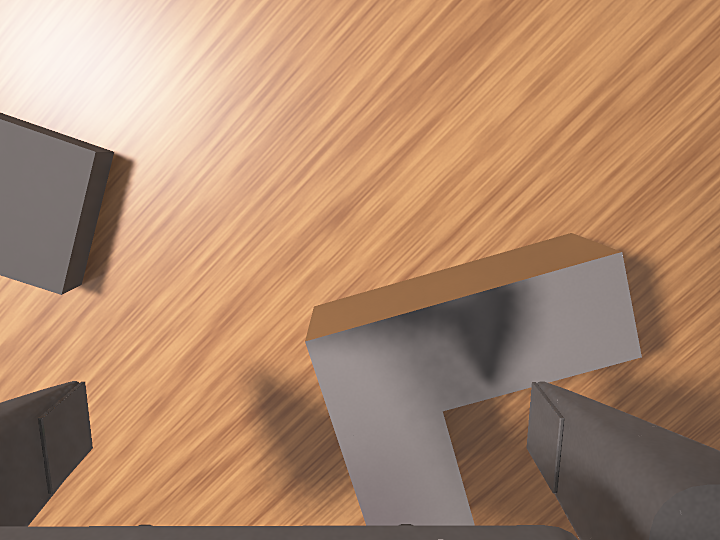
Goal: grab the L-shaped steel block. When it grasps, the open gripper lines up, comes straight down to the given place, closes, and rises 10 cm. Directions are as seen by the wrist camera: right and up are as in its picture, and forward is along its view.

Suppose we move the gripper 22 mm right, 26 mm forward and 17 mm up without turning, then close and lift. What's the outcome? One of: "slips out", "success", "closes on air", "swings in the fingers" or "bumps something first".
bumps something first

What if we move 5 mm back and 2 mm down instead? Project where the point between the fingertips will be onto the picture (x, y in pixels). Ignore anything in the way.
(308, 428)

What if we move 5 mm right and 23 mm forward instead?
(334, 392)

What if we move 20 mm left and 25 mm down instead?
(224, 520)
